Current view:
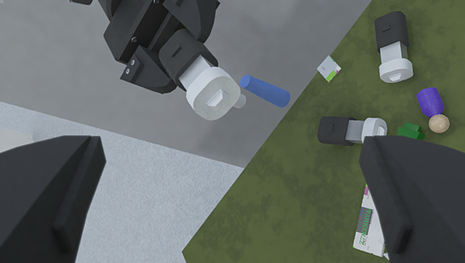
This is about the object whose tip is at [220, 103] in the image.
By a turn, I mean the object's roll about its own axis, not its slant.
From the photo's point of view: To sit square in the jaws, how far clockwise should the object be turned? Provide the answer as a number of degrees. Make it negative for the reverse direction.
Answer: -11.8

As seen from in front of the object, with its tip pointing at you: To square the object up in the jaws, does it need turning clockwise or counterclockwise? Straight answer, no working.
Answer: Counterclockwise
